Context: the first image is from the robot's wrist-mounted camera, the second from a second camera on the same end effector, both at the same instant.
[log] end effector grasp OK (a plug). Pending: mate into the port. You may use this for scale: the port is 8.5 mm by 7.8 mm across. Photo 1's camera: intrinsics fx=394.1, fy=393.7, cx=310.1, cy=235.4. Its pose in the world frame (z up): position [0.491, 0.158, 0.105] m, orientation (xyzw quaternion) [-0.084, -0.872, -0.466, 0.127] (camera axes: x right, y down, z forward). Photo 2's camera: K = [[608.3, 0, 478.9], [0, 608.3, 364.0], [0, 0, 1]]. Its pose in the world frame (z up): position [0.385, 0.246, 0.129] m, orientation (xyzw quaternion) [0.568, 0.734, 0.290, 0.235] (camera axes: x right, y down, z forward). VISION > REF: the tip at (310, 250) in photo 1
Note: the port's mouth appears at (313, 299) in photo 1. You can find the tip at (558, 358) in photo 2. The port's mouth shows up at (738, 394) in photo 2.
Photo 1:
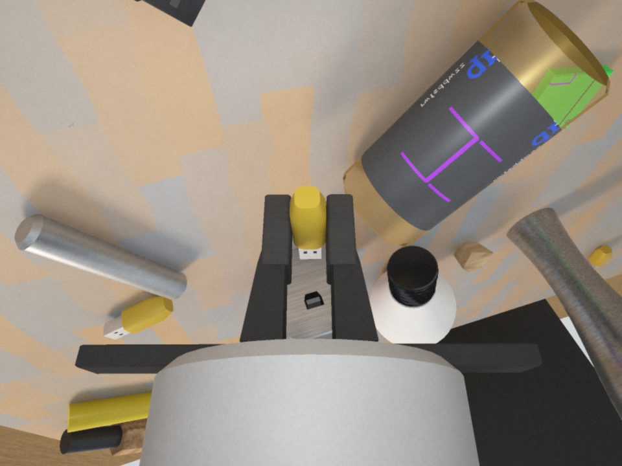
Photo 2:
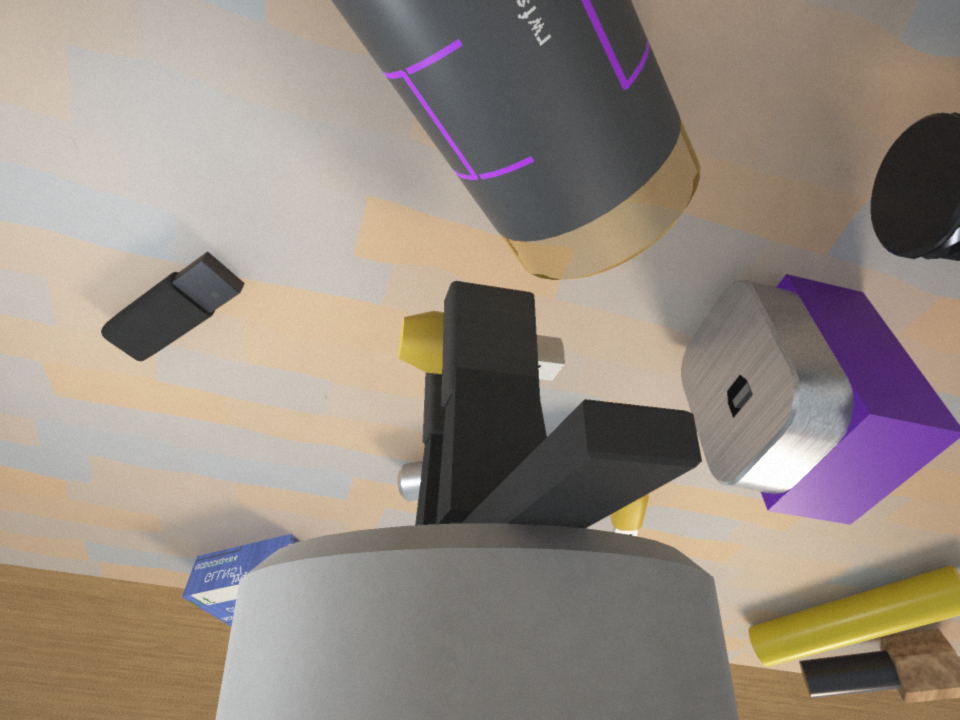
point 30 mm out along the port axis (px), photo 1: (311, 269)
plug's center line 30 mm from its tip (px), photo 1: (307, 206)
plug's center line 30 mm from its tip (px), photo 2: (425, 341)
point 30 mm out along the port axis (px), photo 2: (618, 370)
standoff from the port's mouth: 44.4 mm
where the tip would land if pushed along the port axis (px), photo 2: (737, 394)
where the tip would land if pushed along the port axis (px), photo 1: (313, 299)
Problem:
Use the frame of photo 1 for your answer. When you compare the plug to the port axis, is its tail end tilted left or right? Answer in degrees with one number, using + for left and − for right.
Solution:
+0.4
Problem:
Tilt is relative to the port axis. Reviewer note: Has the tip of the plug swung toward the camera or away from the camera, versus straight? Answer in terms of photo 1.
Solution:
The tip has swung 4.2° away from the camera.
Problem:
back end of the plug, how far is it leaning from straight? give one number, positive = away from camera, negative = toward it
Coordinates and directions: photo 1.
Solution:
-4.2°
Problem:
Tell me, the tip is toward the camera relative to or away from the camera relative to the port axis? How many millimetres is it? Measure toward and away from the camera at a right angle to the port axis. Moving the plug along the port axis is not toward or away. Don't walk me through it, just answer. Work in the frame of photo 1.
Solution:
away, 0.1 mm
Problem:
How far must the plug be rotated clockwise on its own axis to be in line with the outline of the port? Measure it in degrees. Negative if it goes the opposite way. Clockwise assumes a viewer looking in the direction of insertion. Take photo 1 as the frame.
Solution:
-17.3
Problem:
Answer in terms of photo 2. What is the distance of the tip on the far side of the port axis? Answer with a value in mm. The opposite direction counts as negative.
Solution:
+0.1
